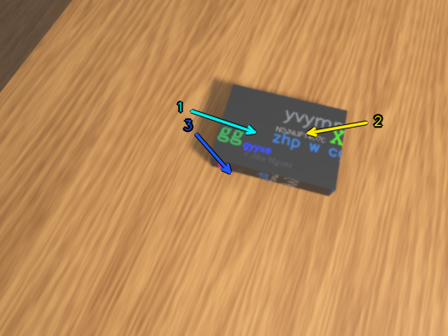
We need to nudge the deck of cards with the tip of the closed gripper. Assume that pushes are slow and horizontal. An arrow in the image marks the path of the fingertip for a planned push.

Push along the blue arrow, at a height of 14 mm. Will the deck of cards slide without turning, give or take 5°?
No.
